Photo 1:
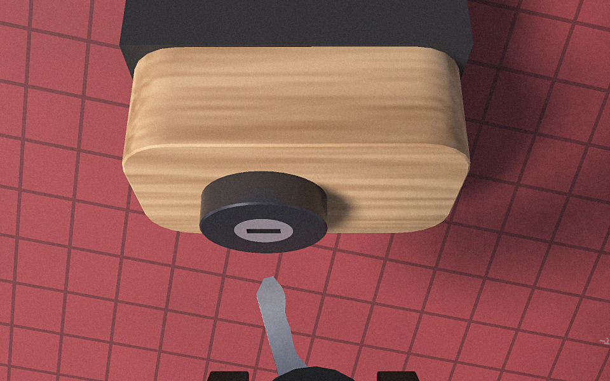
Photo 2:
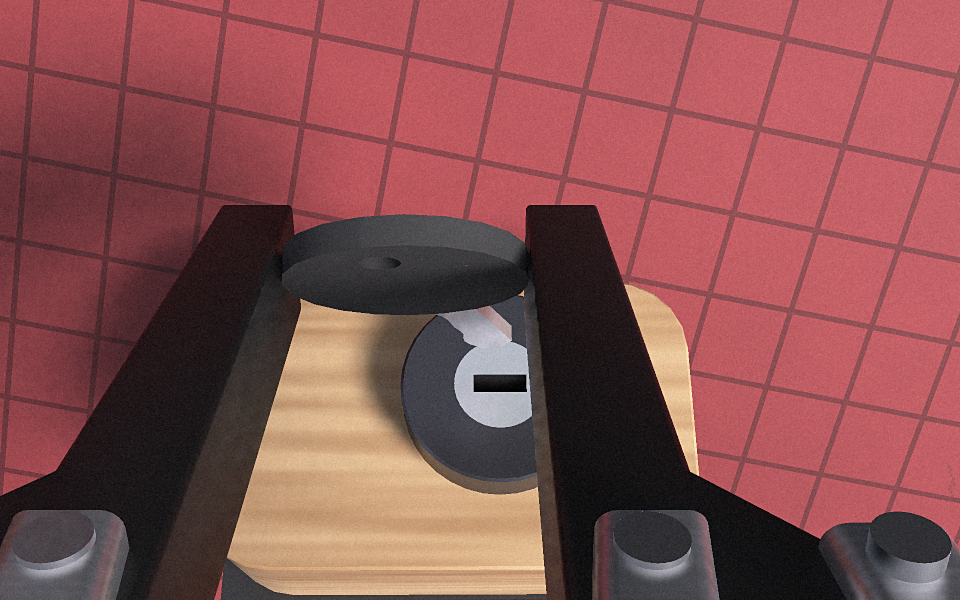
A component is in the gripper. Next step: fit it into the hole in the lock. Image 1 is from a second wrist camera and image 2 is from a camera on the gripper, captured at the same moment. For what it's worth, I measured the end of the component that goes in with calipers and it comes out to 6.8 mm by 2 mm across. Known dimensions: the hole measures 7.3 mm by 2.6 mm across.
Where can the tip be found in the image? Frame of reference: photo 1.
x=268, y=279
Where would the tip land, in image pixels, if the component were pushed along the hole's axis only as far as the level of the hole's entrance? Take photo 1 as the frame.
x=269, y=235
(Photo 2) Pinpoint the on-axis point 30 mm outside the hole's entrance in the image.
x=505, y=296
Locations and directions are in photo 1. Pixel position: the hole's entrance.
x=263, y=230
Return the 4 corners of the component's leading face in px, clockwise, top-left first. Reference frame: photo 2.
x=484, y=333, x=499, y=332, x=499, y=347, x=484, y=348
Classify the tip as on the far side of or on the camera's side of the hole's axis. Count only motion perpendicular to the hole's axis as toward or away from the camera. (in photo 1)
Far side
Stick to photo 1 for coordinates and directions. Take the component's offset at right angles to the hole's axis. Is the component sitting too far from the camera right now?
Yes
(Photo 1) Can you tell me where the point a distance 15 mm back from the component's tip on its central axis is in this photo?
x=287, y=343
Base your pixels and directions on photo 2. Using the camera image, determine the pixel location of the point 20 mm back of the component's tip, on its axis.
x=446, y=302
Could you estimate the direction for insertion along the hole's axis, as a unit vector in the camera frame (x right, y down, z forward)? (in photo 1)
[0.00, -0.90, 0.44]
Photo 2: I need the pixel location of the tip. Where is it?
x=492, y=340
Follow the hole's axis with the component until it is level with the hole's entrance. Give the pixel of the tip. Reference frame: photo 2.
x=491, y=367
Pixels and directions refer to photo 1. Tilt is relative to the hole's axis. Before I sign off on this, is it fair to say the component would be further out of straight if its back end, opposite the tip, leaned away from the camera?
No
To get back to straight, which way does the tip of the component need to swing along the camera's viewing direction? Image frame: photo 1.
Toward the camera
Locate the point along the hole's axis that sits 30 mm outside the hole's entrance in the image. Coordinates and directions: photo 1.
x=259, y=371
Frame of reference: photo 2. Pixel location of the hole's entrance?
x=500, y=383
